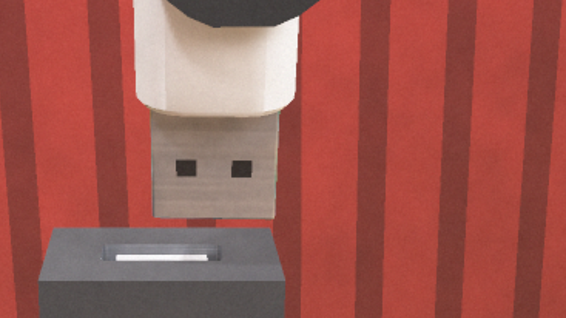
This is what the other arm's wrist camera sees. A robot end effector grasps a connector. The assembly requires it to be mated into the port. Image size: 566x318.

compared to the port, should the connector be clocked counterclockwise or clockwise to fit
counterclockwise
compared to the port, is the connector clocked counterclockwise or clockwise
clockwise
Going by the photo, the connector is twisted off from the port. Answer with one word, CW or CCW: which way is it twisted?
CW
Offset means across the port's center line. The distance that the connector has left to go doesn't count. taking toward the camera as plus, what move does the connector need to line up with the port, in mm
-5.0 mm
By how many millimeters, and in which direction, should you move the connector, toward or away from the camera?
5.0 mm away from the camera
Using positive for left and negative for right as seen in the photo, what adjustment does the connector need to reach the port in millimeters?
+5.3 mm
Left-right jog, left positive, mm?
5.3 mm
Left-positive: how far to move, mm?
5.3 mm
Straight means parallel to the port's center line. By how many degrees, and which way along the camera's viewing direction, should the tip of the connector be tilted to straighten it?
13° toward the camera
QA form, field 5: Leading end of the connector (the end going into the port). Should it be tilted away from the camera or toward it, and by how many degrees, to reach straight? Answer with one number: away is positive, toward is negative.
-13°
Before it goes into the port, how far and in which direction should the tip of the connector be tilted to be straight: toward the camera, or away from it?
13° toward the camera
